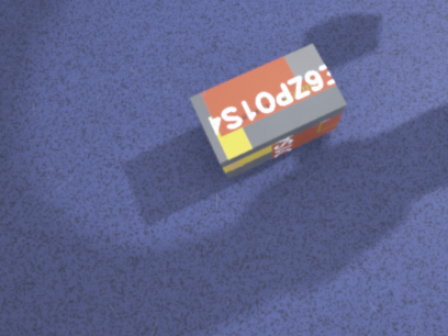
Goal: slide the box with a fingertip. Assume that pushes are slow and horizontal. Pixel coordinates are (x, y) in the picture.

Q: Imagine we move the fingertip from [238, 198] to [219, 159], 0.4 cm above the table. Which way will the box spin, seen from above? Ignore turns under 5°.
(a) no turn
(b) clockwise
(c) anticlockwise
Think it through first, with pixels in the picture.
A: In the picture, it goes mostly up.
The center of mass is at [268, 114]. Projected to the push's height, it's at [269, 124].
The push's line passes left of the center of mass.
Pushing up, left of the center of mass, turns it clockwise.
Answer: b
